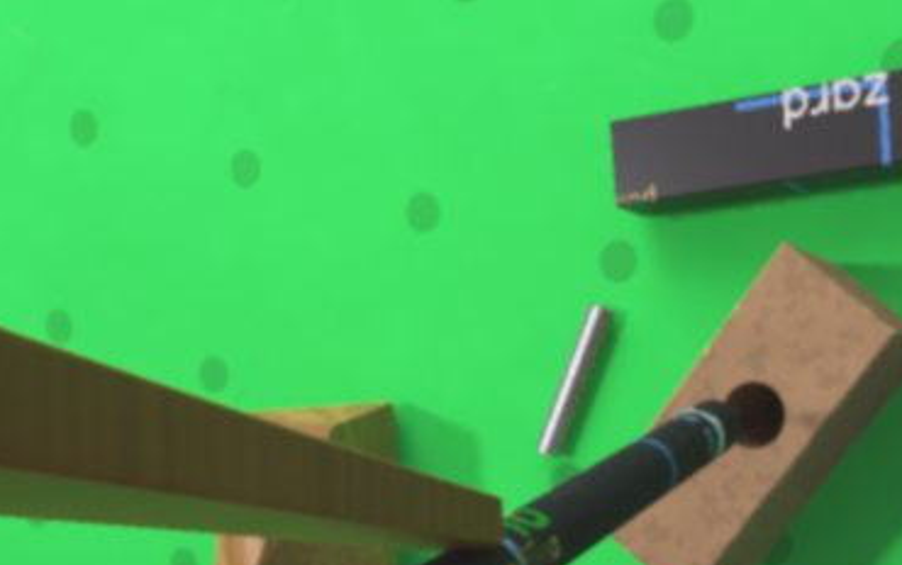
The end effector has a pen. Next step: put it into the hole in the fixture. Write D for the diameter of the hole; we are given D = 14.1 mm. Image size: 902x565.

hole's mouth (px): (753, 415)
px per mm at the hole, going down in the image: 4.8
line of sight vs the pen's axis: 20 deg
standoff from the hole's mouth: 14.6 mm
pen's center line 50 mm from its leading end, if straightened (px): (645, 411)
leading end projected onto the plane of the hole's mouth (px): (757, 411)
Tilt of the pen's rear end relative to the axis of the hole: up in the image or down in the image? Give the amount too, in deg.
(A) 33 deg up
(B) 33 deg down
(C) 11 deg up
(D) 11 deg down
D
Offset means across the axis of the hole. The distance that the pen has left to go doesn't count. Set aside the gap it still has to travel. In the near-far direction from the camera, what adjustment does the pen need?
Move it farther from the camera.
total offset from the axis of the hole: 1.2 mm
